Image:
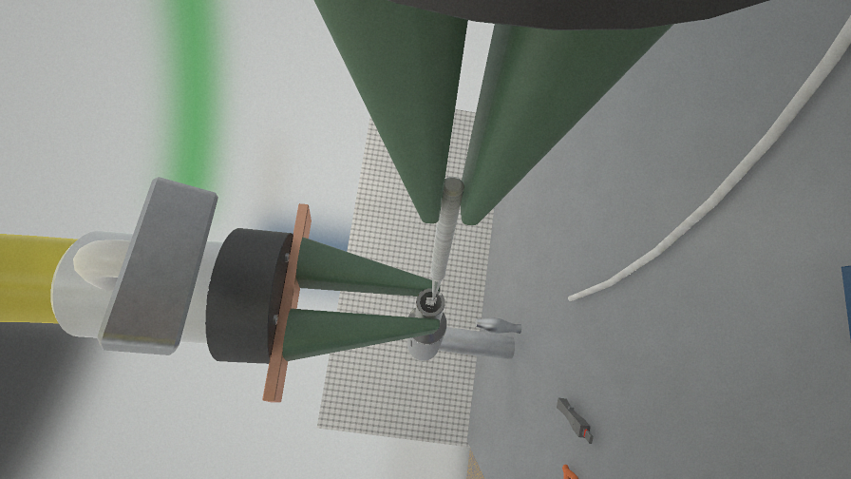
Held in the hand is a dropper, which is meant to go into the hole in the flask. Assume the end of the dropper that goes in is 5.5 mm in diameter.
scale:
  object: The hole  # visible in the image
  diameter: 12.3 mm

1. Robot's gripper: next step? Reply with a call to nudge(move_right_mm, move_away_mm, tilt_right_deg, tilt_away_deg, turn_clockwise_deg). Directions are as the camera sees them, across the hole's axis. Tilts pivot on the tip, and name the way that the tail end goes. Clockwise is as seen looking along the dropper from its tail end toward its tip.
nudge(-1.3, -1.8, 0, 0, 0)
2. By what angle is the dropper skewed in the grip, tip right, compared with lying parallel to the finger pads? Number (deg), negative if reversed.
0
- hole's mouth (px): [430, 302]
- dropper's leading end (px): [433, 299]
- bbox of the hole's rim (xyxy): [419, 291, 441, 312]
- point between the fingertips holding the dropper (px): [450, 202]
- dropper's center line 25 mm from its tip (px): [435, 285]
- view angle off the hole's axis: 16°
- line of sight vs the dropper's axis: 16°
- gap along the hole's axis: 0.2 mm
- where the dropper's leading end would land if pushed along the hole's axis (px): [433, 299]
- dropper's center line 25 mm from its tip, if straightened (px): [436, 285]
